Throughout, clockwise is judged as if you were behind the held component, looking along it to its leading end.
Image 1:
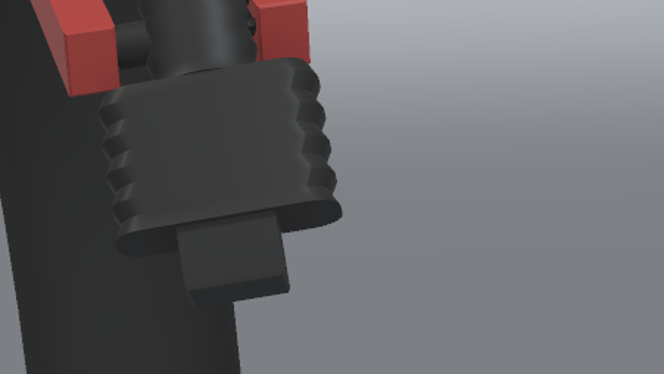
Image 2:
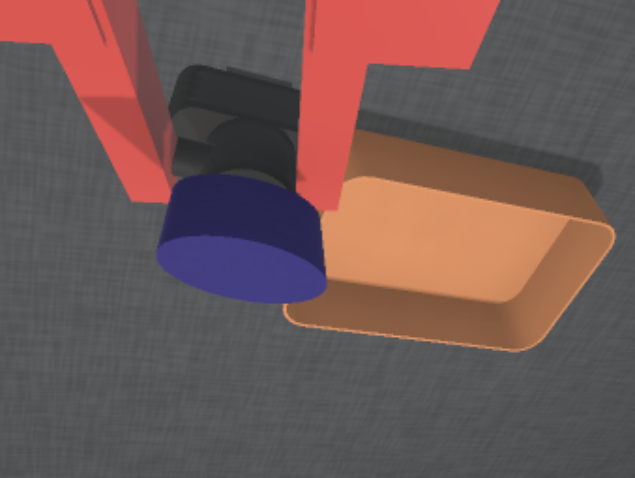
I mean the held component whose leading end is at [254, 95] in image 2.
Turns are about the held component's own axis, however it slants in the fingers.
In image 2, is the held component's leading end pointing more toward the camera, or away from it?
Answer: away

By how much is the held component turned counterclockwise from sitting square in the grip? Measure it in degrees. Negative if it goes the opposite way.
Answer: -12.3
